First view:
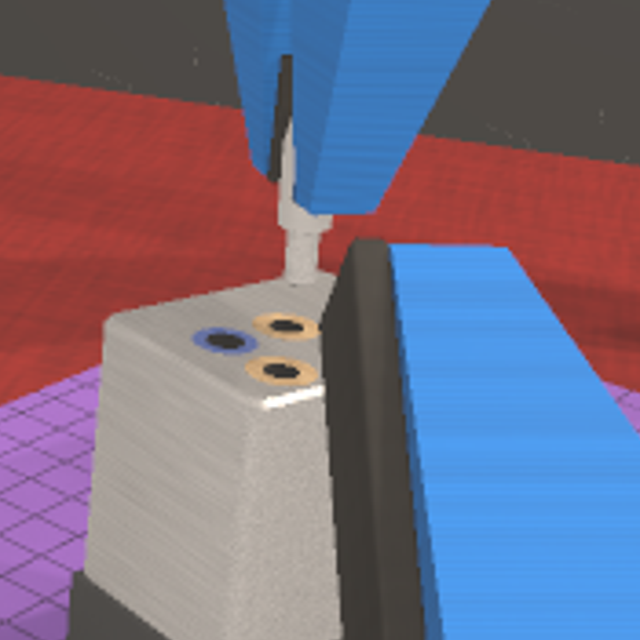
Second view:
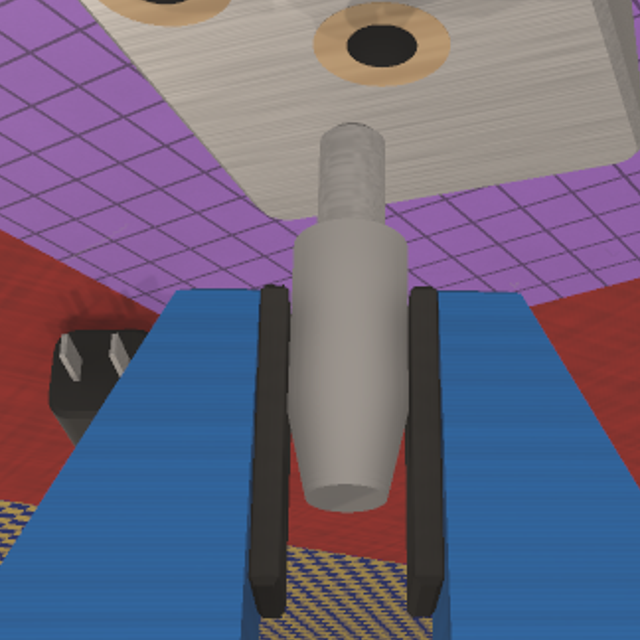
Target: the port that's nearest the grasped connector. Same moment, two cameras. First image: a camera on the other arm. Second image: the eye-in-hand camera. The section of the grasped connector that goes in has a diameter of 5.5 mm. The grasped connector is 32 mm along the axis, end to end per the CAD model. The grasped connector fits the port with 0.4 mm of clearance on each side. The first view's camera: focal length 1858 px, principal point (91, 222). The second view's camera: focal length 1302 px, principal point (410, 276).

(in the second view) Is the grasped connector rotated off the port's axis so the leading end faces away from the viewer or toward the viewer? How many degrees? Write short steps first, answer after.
Leading end at (352, 135)
30 mm back along its center line: (346, 473)
If it were straight, that would be at (350, 479)
The difference has a component of 5.6 px toward the viewer
At about 4.3 px/mm, that's 5.6 / 4.3 = 1.3 mm
Its tail end leans asin(1.3 / 30) = 2° that way, so its leading end points away from the viewer
Final answer: Away, 2°
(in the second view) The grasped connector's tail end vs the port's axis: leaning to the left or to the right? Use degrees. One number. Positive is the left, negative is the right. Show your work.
Leading end at (352, 135)
30 mm back along its center line: (346, 473)
If it were straight, that would be at (350, 479)
The difference has a component of 3.1 px to the left
At about 13.66 px/mm, that's 3.1 / 13.66 = 0.2 mm
Its tail end leans asin(0.2 / 30) = 0° that way
Final answer: 0
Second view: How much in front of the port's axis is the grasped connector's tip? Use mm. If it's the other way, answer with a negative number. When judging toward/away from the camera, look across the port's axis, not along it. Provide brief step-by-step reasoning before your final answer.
The second view: leading end at (352, 135), port at (381, 46)
The first view: leading end at (299, 283), port at (286, 326)
Let g be the gap along the axis, d the offset away from the second view's camera, and s the offset to the right in the second view
s ≈ -2.5 mm
In the second view it looks 7.5 mm out along the axis: 0.8 g + 0.6 d + 0.01 s = 7.5
In the first view it looks 1.3 mm across the axis (right is positive): 0.9 d - 0.43 s = 1.3
Solving: g = 9.2 mm, d = 0.3 mm
Final answer: -0.3
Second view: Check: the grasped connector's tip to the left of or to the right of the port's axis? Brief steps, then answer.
Leading end at (352, 135), port at (381, 46)
Gap along the axis ≈ 9.1 mm
Pushed straight in, it lands at (353, 47)
Its miss has a component of 28.3 px to the left
Scale that way ≈ 11.47 px/mm
Offset = 28.3 / 11.47 = 2.5 mm
Final answer: Left
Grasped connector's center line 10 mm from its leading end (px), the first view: (303, 229)
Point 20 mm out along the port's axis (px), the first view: (299, 219)
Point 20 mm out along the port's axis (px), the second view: (382, 248)
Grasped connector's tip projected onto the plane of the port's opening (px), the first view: (293, 332)
